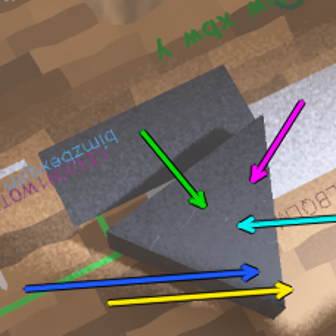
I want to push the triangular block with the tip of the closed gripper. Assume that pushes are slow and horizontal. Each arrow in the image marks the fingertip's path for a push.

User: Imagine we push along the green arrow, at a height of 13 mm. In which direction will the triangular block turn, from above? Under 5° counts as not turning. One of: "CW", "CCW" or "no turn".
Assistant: no turn
